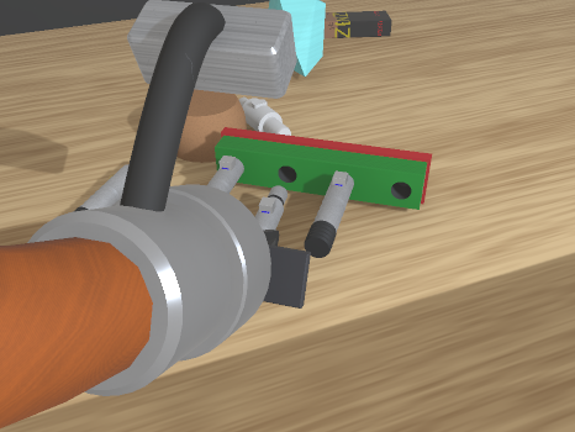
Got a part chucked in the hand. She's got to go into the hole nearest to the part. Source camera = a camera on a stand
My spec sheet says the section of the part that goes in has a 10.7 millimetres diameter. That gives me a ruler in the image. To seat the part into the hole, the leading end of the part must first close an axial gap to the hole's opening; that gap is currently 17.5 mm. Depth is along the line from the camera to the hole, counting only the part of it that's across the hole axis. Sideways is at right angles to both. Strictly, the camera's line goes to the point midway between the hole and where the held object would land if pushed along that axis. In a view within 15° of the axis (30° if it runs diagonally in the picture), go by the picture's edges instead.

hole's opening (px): (287, 174)
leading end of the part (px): (279, 192)
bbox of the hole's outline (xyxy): [278, 165, 296, 182]
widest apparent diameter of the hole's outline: 20 px
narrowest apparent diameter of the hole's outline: 16 px
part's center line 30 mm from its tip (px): (265, 222)
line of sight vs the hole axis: 35.2°
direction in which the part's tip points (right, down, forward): [0.25, -0.64, 0.72]
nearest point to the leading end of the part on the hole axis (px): (279, 189)
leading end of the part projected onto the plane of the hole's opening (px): (287, 177)
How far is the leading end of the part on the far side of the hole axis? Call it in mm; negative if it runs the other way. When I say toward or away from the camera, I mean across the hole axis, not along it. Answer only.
2.2
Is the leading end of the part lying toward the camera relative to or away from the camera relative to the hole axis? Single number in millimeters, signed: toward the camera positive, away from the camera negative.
-2.2
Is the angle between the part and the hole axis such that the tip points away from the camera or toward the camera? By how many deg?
toward, 0.9°
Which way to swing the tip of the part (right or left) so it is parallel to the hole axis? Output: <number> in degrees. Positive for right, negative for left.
2.1
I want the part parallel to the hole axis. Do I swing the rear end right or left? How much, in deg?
left, 2.1°
